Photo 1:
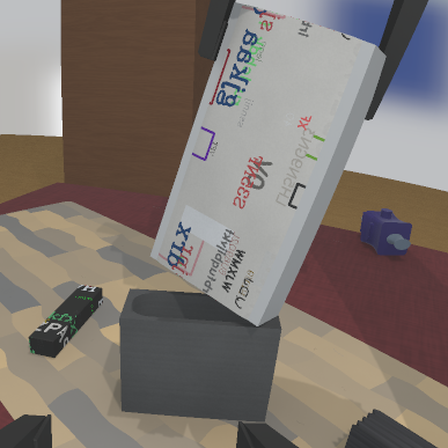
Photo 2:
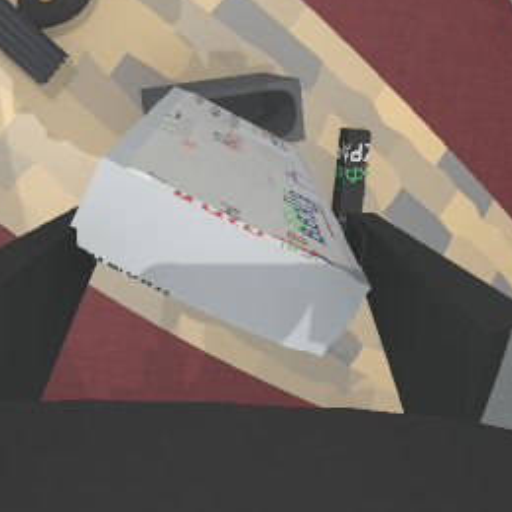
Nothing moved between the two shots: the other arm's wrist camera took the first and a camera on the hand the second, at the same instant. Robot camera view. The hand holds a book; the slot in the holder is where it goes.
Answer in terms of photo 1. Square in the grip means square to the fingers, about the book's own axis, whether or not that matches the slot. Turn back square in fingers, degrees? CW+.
-26°
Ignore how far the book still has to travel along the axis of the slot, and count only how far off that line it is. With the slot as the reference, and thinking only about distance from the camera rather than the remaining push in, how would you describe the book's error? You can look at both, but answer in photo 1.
Further from the camera than the target
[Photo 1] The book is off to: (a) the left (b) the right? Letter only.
b
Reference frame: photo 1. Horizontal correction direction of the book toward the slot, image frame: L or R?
L
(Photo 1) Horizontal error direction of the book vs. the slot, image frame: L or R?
R
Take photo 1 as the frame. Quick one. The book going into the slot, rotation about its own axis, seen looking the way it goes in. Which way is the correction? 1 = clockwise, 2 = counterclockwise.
2
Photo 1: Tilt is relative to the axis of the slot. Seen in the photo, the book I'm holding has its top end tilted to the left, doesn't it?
No
